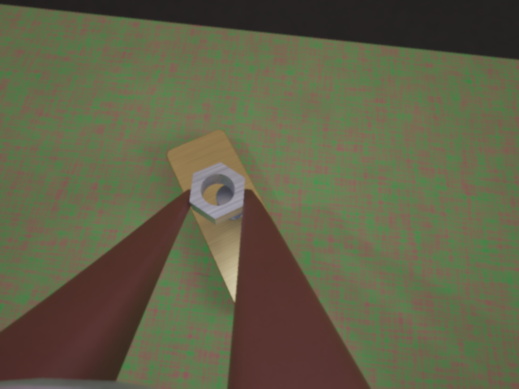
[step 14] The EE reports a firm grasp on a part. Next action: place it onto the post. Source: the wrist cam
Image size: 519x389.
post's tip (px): (229, 196)
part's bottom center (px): (218, 198)
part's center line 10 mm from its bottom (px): (218, 191)
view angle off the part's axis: 18°
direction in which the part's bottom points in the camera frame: [-0.12, 0.33, 0.94]
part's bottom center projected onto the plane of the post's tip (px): (219, 201)
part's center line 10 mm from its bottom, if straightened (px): (216, 192)
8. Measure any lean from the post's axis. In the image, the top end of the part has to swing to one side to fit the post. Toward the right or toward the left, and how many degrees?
Toward the left, 5°
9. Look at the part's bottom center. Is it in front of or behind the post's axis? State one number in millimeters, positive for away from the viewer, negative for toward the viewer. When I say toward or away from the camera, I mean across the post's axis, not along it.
-1.2
